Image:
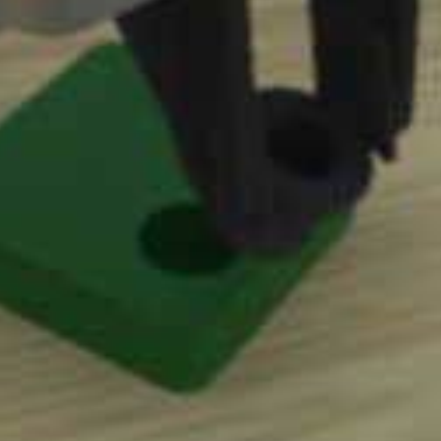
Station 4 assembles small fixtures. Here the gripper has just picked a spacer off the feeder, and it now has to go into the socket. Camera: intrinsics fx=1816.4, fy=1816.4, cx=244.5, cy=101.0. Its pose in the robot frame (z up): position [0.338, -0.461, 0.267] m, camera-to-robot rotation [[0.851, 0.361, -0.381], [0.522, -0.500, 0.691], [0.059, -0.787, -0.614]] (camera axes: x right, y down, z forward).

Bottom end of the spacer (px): (261, 214)
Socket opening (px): (191, 238)
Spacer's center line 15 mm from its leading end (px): (289, 167)
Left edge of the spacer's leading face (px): (208, 199)
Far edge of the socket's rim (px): (195, 202)
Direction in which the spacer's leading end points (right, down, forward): [-0.35, 0.64, 0.69]
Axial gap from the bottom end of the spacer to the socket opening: 13 mm
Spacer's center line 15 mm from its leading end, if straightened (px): (266, 155)
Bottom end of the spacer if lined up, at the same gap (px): (194, 190)
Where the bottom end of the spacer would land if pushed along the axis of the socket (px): (257, 262)
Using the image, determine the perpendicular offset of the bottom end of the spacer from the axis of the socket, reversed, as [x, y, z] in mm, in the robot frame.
[-14.6, -1.5, 0.0]
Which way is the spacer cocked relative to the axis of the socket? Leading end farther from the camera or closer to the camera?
Farther
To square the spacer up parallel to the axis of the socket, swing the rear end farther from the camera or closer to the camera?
Farther
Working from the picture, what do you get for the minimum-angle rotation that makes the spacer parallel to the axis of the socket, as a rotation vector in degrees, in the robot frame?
[2, -19, 0]
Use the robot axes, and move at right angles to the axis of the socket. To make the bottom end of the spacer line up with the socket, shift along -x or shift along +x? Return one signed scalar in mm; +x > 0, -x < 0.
-15
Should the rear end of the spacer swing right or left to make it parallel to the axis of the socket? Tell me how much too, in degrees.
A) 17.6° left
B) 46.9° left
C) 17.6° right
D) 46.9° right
A
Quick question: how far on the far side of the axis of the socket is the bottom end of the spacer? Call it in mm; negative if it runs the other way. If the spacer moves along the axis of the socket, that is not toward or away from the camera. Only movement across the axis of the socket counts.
-6
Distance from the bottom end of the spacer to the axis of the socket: 15 mm
